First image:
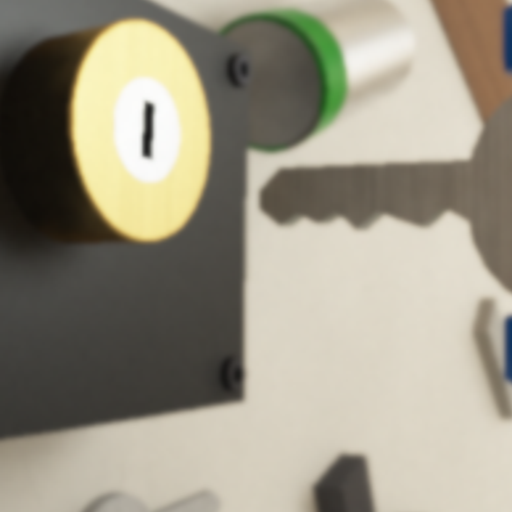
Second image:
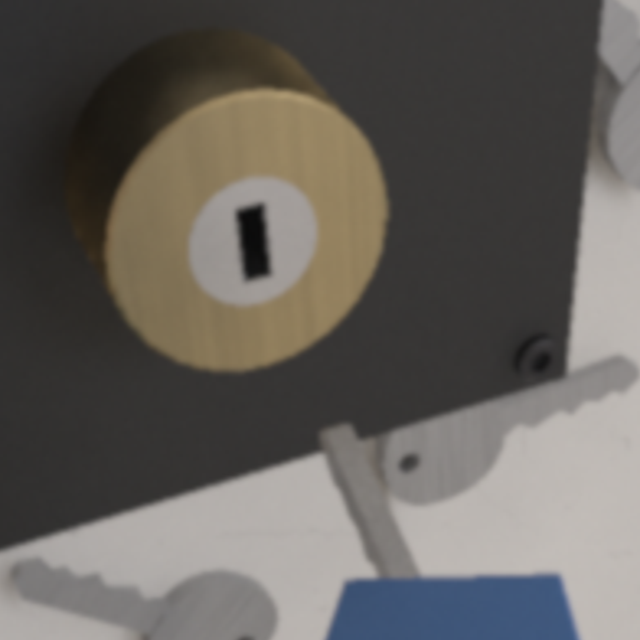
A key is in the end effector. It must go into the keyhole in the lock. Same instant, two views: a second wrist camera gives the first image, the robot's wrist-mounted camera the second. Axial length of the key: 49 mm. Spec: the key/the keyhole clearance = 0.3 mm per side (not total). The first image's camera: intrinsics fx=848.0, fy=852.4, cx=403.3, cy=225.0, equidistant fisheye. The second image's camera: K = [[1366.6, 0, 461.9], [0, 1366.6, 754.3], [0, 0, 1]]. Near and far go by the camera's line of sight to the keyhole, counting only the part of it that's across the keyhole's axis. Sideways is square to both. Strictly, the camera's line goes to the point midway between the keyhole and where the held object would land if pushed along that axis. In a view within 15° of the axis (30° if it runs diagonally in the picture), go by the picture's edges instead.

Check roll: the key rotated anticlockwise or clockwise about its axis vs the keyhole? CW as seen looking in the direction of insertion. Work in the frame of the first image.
Anticlockwise
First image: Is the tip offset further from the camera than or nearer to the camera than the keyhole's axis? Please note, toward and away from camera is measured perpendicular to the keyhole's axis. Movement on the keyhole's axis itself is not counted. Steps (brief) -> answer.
The first image: tip at (265, 200), keyhole at (147, 129)
The second image: tip at (332, 436), keyhole at (253, 243)
Let g be the gap along the axis, d the offset away from the first image's camera, and s the offset downward in the first image
s ≈ 9.9 mm
In the first image it looks 12.9 mm out along the axis: 0.79 g + 0.61 d - 0.03 s = 12.9
In the second image it looks -4.9 mm across the axis (right is positive): 0.96 d - 0.27 s = -4.9
Solving: g = 18.5 mm, d = -2.3 mm
=> Nearer
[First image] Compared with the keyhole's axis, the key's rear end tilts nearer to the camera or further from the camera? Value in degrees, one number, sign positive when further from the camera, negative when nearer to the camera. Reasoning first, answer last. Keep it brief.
If it were straight, the key would be seen about 60° from end-on
It's seen about 52° from end-on
Its rear end leans 60 - 52 = 8° nearer to the camera, so its tip points further from the camera
=> -8
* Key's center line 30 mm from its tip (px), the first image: (503, 195)
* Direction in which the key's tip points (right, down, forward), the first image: [-0.88, 0.00, 0.47]
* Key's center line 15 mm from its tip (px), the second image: (381, 543)
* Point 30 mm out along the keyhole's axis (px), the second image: (383, 419)
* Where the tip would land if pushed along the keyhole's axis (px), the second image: (260, 332)
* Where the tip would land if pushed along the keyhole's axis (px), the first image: (143, 207)
